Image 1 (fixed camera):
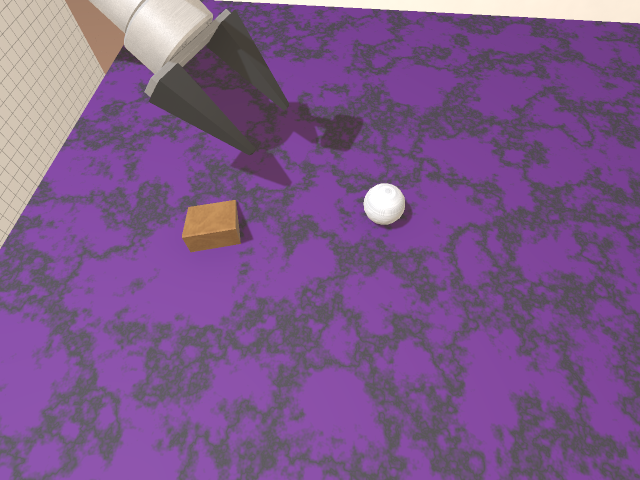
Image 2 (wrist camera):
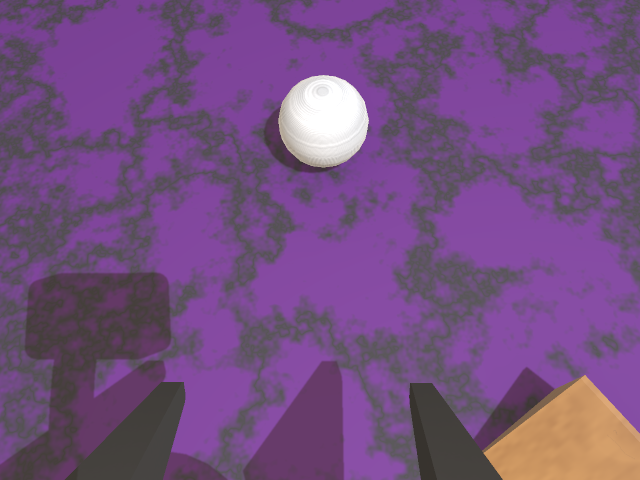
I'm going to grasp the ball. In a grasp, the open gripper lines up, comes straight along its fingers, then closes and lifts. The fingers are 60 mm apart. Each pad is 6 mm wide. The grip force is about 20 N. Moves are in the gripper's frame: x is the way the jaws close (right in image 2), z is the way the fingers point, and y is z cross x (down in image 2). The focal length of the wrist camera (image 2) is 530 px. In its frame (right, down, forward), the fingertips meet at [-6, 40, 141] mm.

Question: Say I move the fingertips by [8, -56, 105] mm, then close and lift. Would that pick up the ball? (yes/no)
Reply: no
